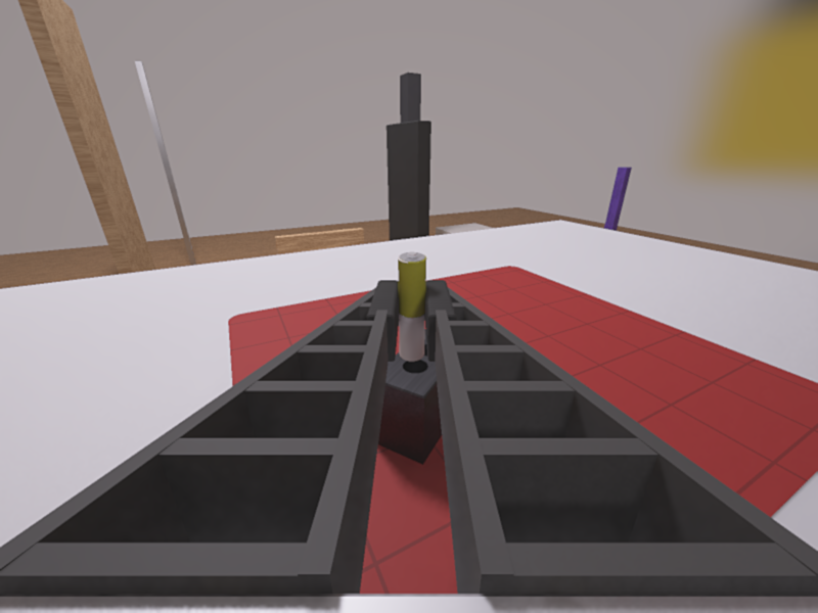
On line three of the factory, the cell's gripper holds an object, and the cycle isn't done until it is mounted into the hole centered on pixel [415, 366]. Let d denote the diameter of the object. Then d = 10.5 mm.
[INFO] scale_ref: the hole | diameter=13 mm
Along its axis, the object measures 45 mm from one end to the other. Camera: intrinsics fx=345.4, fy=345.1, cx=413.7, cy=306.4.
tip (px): [411, 354]
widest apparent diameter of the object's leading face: 24 px
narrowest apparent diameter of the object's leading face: 14 px
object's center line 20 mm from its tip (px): [412, 313]
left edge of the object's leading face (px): [400, 354]
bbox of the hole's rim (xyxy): [402, 358, 428, 373]
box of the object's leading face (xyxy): [400, 347, 423, 361]
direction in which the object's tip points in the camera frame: [-0.01, 0.87, 0.49]
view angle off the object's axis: 53°
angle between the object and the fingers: 82°
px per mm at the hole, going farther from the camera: 1.1
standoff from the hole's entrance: 20.1 mm
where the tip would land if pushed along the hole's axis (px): [411, 392]
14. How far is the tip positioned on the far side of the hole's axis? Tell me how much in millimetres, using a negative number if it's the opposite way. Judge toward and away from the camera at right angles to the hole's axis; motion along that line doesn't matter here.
-20.9
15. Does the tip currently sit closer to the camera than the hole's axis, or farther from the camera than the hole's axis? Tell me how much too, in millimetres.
20.9 mm closer
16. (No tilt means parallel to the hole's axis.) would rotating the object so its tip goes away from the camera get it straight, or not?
no
